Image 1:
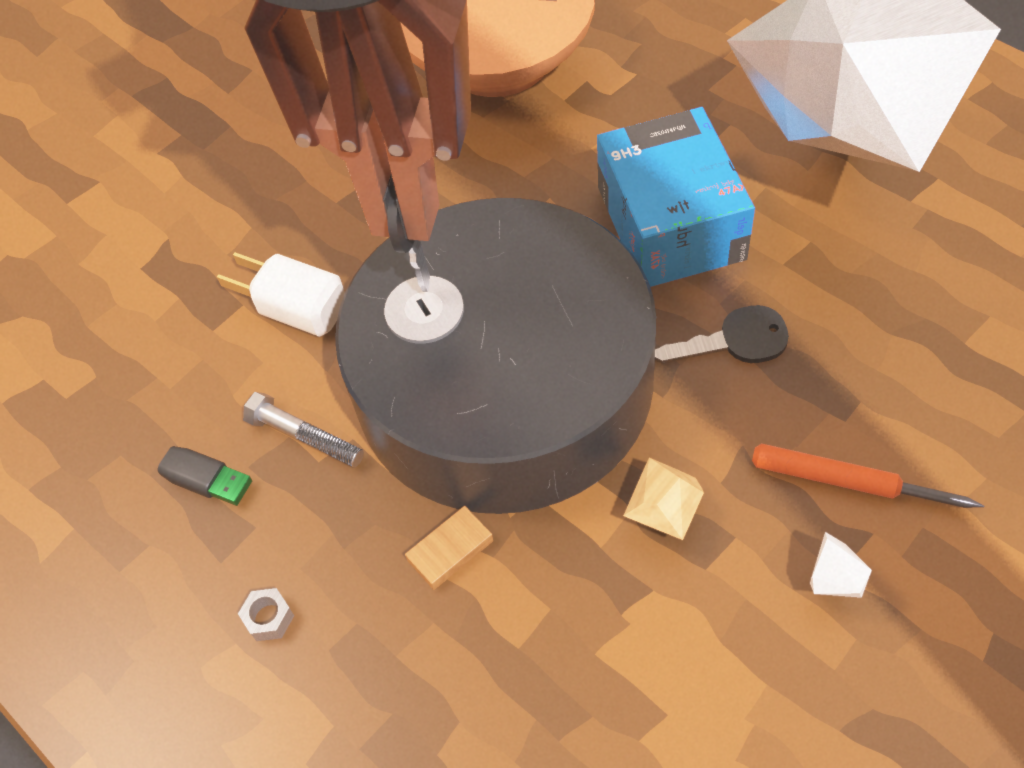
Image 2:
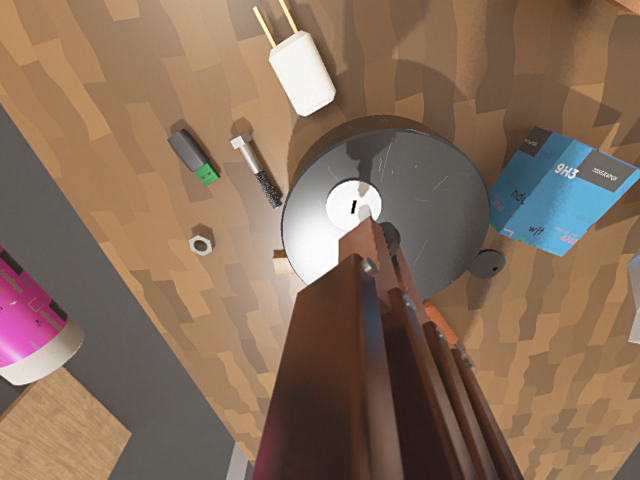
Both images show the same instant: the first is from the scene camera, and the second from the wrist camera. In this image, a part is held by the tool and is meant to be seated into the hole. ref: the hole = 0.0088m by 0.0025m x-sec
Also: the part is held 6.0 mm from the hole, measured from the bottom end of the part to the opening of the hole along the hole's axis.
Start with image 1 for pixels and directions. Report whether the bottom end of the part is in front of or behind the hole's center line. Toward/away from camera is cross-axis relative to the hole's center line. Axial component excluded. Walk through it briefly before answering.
Image 1: tip at [425, 289], hole at [423, 307]
Image 2: tip at [361, 207], hole at [353, 207]
Let g be the gap along the axis, d the offset away from image 1's camera, and s the offset to the right in image 1
s ≈ 2.4 mm
In image 1 it looks 6.5 mm out along the axis: 0.6 g + 0.8 d = 6.5
In image 2 it looks 1.1 mm out along the axis: 0.43 g - 0.75 d + 0.5 s = 1.1
Solving: g = 6.0 mm, d = 3.6 mm
So: Behind
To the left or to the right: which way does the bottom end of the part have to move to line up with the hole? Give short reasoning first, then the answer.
Tip at [425, 289], hole at [423, 307]
Gap along the axis ≈ 6.0 mm
Pushed straight in, it lands at [428, 298]
Its miss has a component of 6.4 px to the right
Scale that way ≈ 2.65 px/mm
Offset = 6.4 / 2.65 = 2.4 mm
So: Left
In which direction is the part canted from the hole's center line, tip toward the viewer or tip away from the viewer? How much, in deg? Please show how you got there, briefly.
Tip at [425, 289]
20 mm back along its center line: [416, 255]
If it were straight, that would be at [417, 256]
The difference has a component of 1.7 px away from the viewer
At about 2.17 px/mm, that's 1.7 / 2.17 = 0.8 mm
Its back end leans asin(0.8 / 20) = 2° that way, so its tip points toward the viewer
So: 2° toward
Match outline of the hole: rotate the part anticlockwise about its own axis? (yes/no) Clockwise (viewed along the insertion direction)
Yes
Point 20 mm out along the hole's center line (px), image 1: [415, 275]
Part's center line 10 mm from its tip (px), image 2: [363, 215]
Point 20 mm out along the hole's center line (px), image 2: [356, 224]
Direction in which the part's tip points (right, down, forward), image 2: [0.04, -0.48, 0.87]
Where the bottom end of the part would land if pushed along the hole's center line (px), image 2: [360, 203]
